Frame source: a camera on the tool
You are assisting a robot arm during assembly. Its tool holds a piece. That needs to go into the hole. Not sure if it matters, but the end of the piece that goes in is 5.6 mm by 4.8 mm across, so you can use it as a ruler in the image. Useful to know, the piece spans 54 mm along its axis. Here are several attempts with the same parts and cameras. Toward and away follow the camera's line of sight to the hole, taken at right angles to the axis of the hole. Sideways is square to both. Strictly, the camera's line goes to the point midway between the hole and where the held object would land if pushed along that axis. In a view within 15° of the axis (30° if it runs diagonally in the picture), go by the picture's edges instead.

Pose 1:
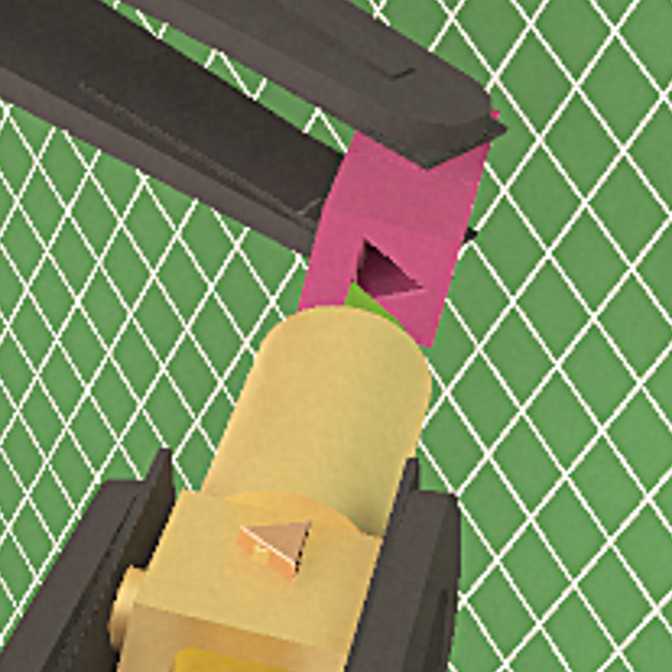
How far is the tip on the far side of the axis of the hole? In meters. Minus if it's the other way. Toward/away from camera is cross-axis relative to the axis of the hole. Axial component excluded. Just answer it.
0.0001
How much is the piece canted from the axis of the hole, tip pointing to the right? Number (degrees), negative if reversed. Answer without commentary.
0
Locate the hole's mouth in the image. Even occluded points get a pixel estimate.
x=378, y=278

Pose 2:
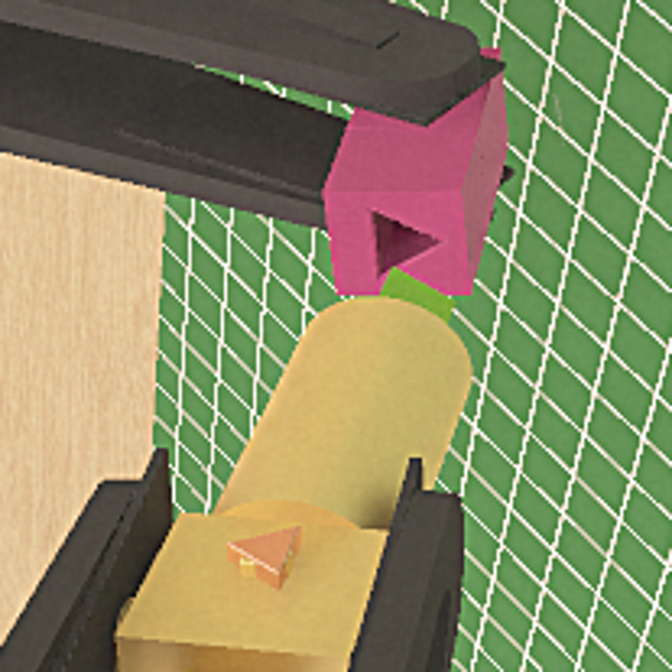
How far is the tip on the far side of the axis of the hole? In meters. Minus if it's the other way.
-0.0022
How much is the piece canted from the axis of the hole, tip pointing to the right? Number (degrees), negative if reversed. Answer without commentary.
5
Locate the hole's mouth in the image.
x=398, y=243

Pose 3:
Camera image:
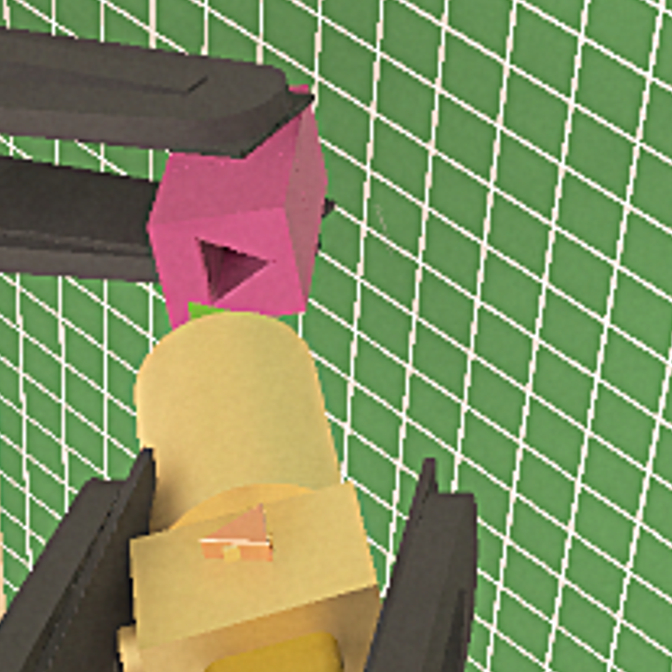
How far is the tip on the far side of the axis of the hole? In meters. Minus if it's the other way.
-0.0028
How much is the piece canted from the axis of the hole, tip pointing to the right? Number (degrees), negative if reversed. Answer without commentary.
-10
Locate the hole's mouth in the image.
x=227, y=269

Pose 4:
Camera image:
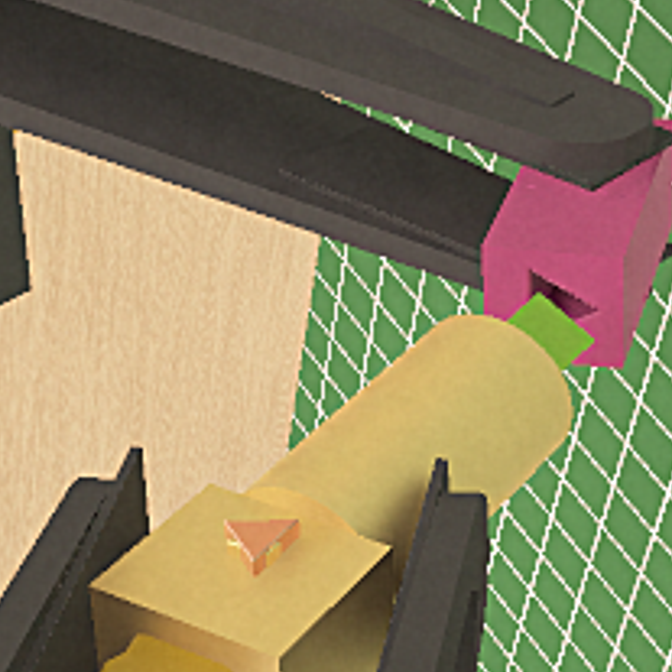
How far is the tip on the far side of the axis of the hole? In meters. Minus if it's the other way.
-0.0016
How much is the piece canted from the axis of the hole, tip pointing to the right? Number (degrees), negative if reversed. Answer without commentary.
17
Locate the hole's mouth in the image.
x=553, y=307

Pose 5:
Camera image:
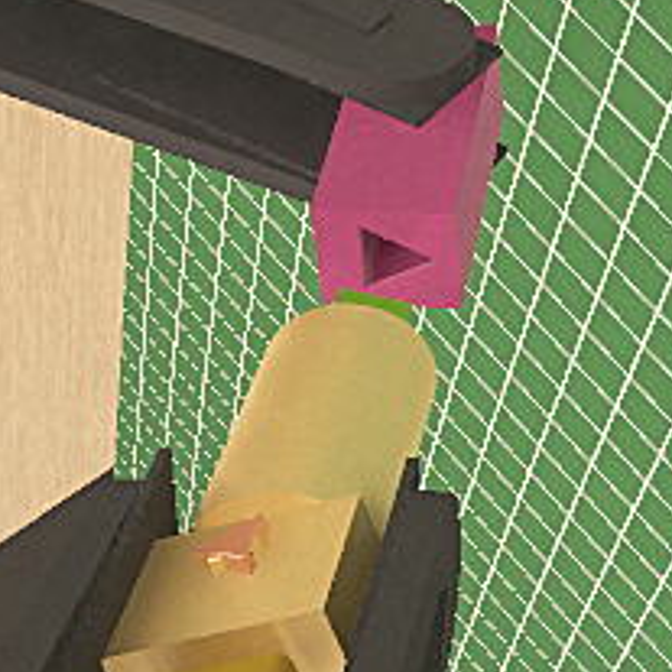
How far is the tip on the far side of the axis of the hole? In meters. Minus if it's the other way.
0.0017
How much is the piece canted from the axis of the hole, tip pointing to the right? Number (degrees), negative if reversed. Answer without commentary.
3
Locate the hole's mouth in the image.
x=387, y=259

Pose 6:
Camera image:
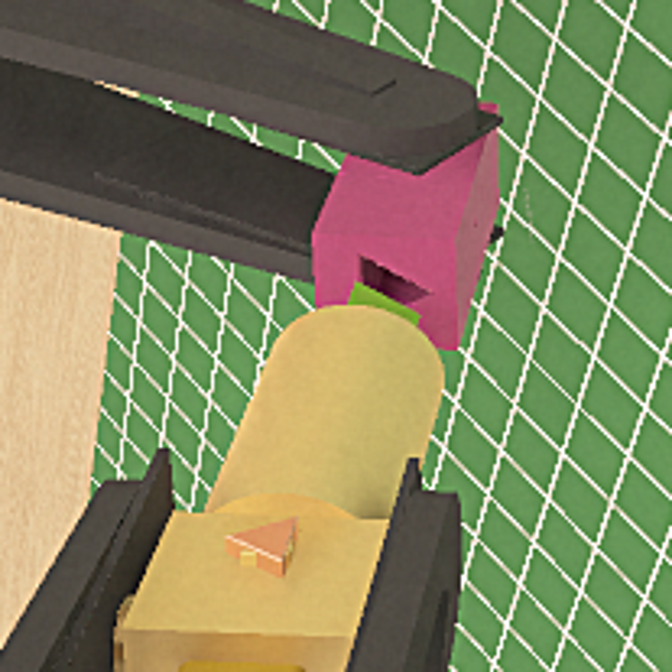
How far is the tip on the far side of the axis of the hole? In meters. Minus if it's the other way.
0.0000
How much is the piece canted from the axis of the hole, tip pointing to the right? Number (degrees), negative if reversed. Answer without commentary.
0
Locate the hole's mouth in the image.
x=385, y=292

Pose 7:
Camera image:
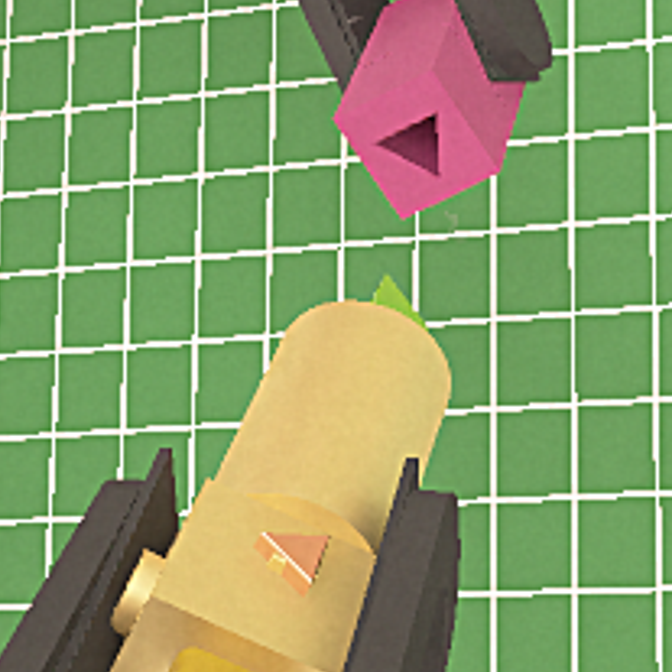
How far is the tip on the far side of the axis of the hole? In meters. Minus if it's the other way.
0.0013
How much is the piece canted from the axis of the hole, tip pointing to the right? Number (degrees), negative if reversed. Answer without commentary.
2
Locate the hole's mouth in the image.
x=416, y=145
